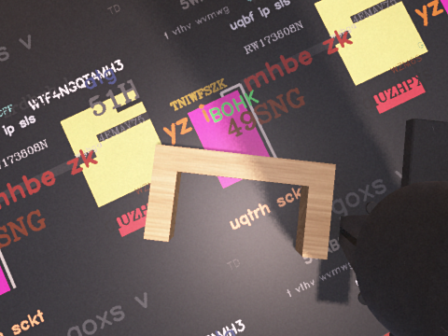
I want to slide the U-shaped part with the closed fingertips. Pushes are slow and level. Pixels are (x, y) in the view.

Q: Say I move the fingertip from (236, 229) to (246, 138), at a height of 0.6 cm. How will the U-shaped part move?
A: It slides along with almost no turn.
